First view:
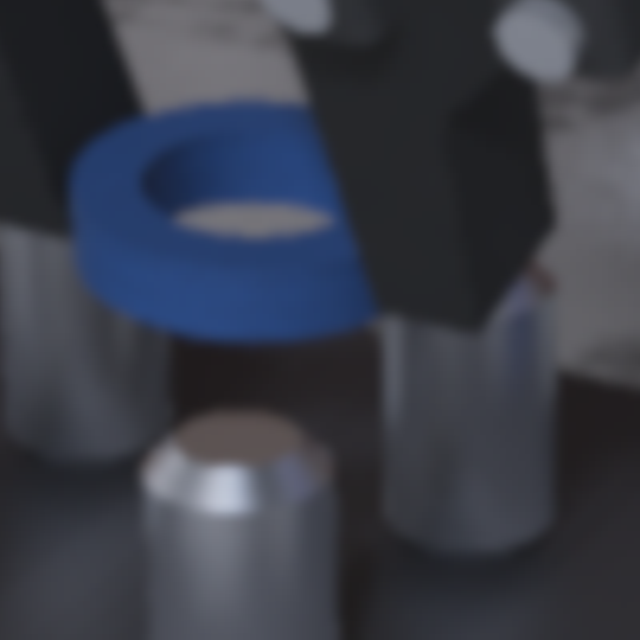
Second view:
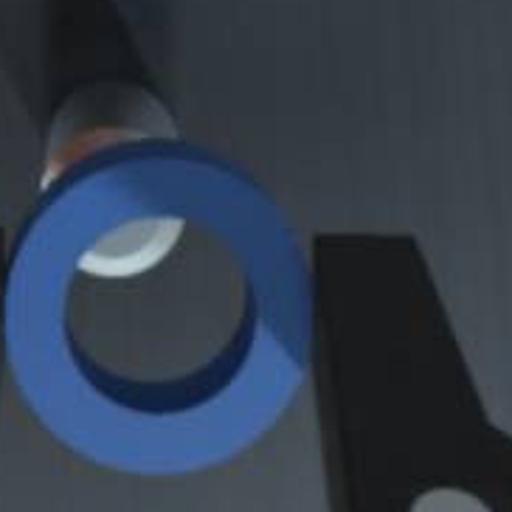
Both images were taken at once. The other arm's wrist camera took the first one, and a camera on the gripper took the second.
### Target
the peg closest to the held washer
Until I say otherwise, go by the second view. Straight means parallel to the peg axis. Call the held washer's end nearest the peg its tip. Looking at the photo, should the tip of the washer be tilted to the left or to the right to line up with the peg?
To the right.
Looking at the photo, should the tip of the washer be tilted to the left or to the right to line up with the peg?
To the right.
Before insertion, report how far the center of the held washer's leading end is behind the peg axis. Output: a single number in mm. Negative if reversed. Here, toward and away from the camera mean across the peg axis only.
1.7
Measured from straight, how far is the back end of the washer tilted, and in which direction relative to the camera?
3°, away from the camera
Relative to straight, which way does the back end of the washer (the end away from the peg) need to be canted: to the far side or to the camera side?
Camera side
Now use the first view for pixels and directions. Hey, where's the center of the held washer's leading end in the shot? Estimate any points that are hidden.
[254, 255]
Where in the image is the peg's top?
[237, 439]
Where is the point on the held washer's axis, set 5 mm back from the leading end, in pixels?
[254, 182]
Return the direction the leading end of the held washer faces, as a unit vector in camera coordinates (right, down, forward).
[-0.05, 0.82, 0.56]
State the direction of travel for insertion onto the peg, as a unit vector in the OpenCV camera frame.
[-0.01, 0.87, 0.50]
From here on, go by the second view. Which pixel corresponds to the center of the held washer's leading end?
[153, 287]
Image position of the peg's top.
[112, 208]
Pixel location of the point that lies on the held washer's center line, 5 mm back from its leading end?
[160, 315]
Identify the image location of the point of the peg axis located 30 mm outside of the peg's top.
[113, 348]
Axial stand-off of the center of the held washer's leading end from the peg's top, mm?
13.9 mm
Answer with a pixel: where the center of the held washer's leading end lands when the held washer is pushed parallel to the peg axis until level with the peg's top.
[149, 228]
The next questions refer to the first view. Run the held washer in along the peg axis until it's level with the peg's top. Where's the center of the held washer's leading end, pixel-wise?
[261, 460]
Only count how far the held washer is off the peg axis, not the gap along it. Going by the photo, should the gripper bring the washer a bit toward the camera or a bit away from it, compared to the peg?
A bit away from the camera, 3.0 mm.
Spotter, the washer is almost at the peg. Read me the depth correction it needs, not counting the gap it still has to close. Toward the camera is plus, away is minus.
-3.0 mm
